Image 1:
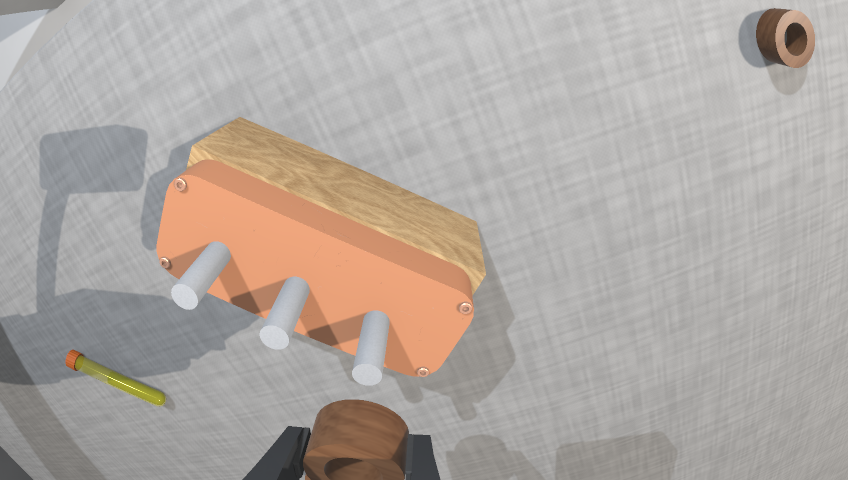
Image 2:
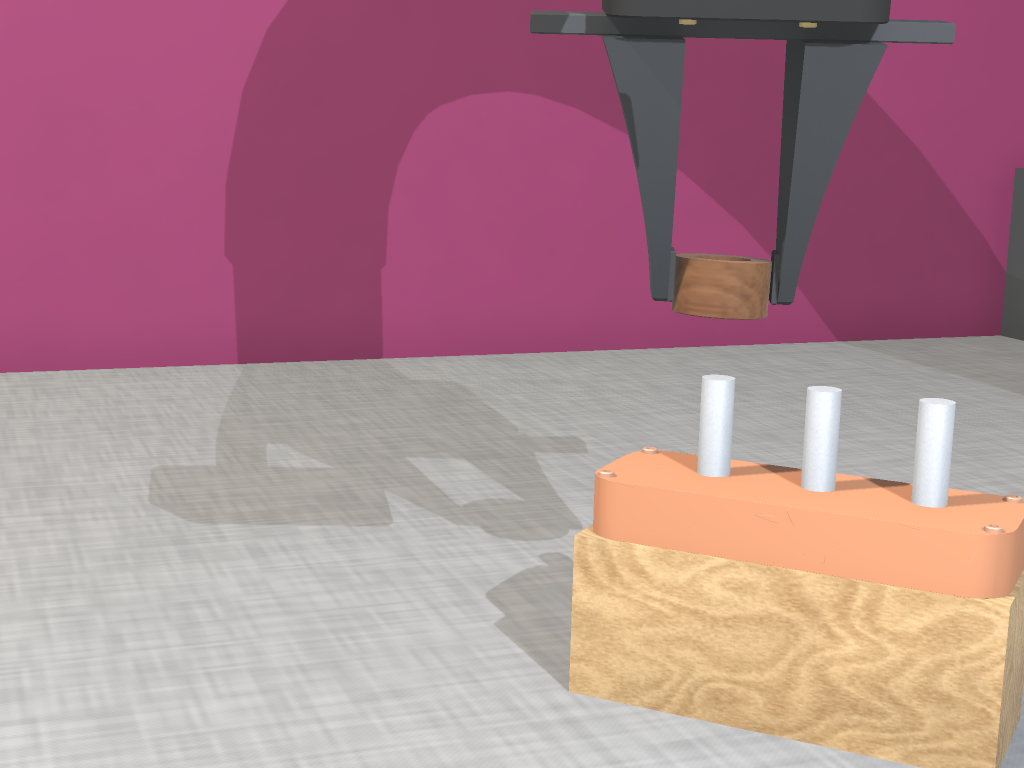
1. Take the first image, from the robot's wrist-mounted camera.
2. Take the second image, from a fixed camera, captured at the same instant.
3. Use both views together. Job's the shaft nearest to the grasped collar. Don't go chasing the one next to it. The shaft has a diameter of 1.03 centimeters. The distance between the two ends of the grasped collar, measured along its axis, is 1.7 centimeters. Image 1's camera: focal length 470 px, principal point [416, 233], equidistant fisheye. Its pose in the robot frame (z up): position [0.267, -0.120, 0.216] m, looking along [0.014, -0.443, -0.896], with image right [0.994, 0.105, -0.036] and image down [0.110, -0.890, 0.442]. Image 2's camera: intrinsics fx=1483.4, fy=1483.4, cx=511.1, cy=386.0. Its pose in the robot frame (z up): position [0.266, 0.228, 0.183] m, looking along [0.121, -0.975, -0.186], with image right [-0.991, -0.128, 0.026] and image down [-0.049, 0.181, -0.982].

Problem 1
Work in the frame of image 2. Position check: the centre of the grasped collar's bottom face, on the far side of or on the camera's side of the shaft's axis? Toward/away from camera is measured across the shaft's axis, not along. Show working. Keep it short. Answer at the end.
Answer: Image 2: leading end at [718, 313], shaft at [718, 377]
Image 1: leading end at [361, 430], shaft at [367, 374]
Let g be the gap along the axis, d the offset away from image 2's camera, and s the offset to the right in image 2
s ≈ -1.0 mm
In image 2 it looks 20.2 mm out along the axis: 0.98 g + 0.17 d = 20.2
In image 1 it looks 17.9 mm out along the axis: 0.7 g + 0.71 d + 0.05 s = 17.9
Solving: g = 19.6 mm, d = 6.0 mm
So: Far side
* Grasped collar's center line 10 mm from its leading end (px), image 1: [356, 455]
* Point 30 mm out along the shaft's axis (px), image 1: [355, 443]
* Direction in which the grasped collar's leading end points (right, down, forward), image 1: [0.07, -0.46, 0.89]
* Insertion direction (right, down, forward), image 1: [0.04, -0.44, 0.90]
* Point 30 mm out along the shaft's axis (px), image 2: [723, 281]
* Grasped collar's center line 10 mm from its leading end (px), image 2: [721, 281]
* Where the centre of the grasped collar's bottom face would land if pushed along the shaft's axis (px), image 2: [715, 374]
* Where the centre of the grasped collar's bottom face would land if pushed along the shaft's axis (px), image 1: [368, 388]
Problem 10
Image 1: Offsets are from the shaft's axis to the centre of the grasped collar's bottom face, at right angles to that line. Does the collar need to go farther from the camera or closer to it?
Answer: Closer to the camera, by 6.2 mm.
